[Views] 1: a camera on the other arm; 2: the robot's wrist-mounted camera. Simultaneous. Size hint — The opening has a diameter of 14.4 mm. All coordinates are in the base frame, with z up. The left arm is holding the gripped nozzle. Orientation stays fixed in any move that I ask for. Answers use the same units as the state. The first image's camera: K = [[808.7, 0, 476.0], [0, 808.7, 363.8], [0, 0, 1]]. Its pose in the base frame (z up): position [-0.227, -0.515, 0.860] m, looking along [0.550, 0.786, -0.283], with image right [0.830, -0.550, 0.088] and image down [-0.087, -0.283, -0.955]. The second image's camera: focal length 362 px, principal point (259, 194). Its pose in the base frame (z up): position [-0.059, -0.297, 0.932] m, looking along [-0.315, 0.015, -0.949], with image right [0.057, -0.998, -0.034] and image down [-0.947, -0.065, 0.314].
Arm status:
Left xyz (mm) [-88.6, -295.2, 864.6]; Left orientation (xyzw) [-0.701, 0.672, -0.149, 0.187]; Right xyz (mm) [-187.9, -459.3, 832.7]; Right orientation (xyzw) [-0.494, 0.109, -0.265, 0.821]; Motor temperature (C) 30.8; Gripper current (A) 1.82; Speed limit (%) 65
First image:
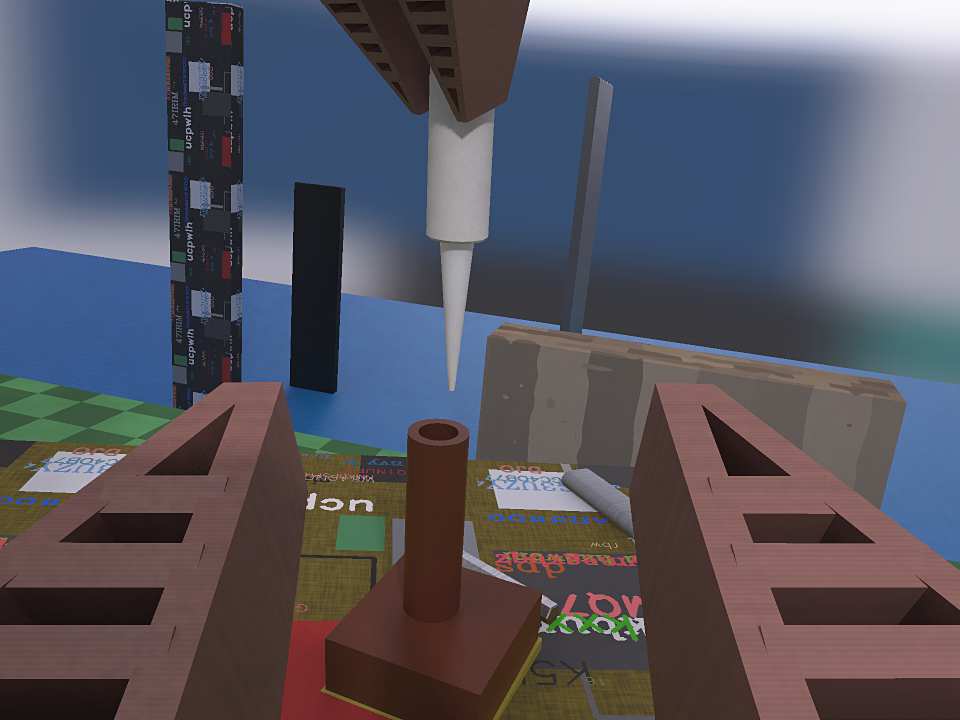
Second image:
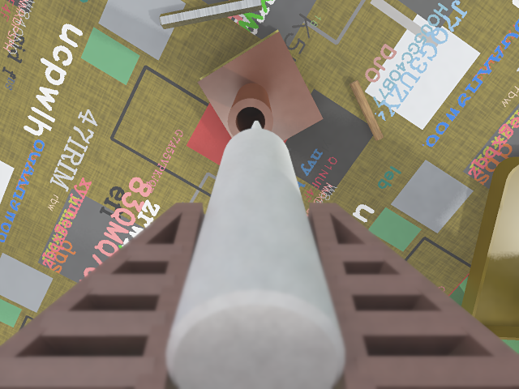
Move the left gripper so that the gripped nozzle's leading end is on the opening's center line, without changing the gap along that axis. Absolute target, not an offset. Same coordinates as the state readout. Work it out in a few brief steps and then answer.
Now at [-88.6, -295.2, 864.6]
Move by [-2.9, 2.7, -0.1]
x: -88.6 - 2.9 = -91.5
y: -295.2 + 2.7 = -292.5
z: 864.6 - 0.1 = 864.5
Answer: [-91.5, -292.5, 864.5]
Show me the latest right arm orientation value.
[-0.494, 0.109, -0.265, 0.821]
